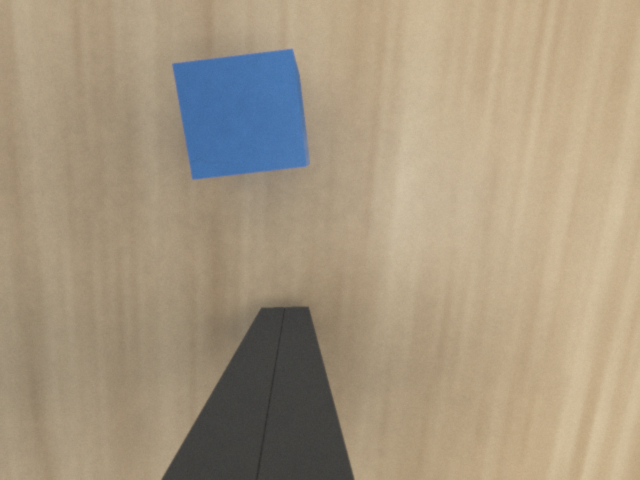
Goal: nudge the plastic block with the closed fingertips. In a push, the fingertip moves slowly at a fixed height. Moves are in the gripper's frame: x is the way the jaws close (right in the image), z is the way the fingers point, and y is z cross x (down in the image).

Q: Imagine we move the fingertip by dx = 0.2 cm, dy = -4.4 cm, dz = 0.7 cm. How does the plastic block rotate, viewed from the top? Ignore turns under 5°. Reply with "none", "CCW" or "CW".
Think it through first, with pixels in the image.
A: The push goes from (287, 332) to (287, 152).
In the image, it goes mostly up.
The center of mass is at (251, 121). Projected to the push's height, it's at (257, 124).
The push's line passes right of the center of mass.
Pushing up, right of the center of mass, turns it counterclockwise.
Answer: CCW
